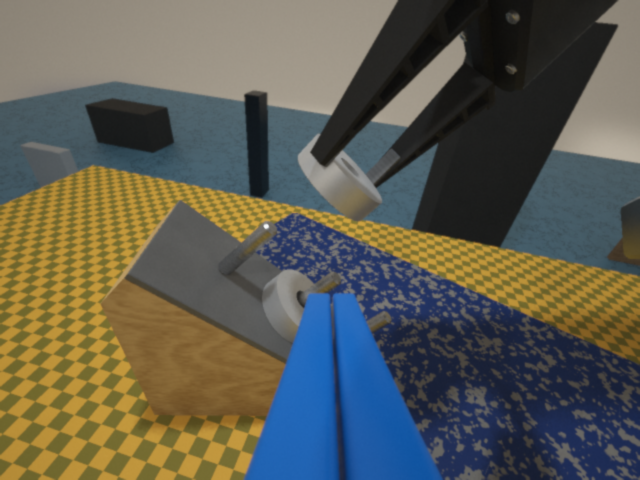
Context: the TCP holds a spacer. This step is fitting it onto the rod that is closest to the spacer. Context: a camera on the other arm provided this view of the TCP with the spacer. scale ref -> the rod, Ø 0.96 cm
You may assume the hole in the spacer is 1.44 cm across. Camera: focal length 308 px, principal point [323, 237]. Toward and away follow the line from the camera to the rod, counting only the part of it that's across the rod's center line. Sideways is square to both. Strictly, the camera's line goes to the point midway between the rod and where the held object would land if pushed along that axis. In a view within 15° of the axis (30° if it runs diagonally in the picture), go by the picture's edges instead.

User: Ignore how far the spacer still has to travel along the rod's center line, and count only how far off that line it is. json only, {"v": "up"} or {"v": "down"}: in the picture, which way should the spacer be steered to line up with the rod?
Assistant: {"v": "up"}
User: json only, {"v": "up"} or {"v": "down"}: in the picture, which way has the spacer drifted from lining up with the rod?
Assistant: {"v": "down"}
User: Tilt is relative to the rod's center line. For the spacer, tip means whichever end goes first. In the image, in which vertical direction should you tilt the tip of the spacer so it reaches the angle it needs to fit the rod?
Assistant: Up
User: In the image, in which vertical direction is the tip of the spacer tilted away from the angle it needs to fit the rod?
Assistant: Down
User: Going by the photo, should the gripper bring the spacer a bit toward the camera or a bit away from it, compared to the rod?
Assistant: A bit toward the camera, 9.5 mm.
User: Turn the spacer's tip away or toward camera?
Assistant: away
